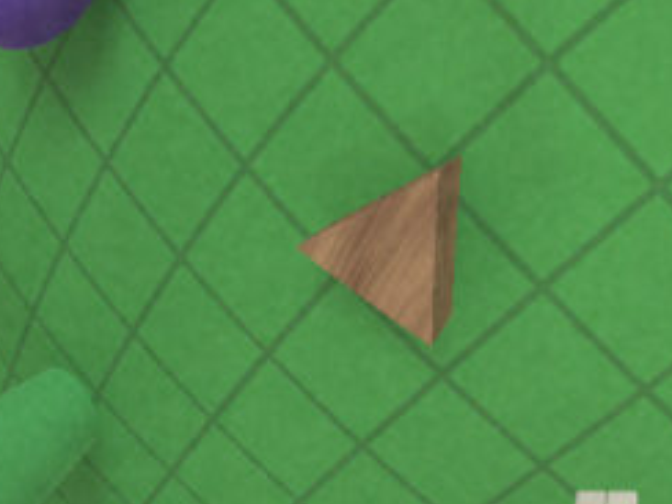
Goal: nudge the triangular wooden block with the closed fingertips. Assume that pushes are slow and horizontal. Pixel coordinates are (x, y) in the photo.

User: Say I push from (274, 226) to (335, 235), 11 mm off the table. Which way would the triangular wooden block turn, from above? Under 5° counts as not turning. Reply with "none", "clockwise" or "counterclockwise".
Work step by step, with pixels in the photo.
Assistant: In the photo, it goes mostly right.
The center of mass is at (399, 244).
The push's line passes through the center of mass.
Pushing right, through the center of mass, slides it with almost no turn.
Answer: none
